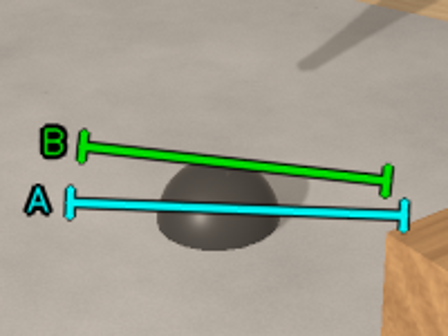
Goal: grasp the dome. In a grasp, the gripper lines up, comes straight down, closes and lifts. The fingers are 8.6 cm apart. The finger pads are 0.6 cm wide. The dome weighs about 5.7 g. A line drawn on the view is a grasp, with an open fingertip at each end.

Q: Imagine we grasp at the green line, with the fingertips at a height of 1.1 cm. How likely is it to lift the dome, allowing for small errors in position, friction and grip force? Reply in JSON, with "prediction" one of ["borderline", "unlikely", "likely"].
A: {"prediction": "unlikely"}
